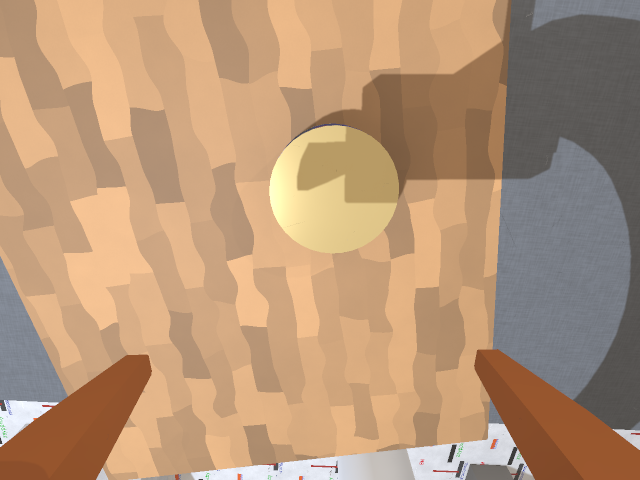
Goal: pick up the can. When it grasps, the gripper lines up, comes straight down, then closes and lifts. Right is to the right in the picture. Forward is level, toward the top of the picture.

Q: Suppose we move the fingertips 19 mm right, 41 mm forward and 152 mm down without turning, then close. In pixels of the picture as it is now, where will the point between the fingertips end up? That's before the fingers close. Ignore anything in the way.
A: (340, 166)

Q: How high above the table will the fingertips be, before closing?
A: 14 mm

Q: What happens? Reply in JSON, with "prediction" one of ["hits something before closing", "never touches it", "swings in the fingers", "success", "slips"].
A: {"prediction": "success"}

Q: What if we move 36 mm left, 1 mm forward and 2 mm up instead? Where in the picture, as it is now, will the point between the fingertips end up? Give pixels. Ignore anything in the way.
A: (202, 363)

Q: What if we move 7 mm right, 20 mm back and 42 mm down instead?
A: (328, 335)

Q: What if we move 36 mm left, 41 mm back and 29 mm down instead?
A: (235, 394)

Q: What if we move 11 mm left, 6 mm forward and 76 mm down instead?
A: (291, 255)

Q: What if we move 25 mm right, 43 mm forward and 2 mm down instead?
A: (396, 236)

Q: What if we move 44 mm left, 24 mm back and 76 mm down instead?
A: (234, 305)

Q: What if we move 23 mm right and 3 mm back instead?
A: (381, 367)
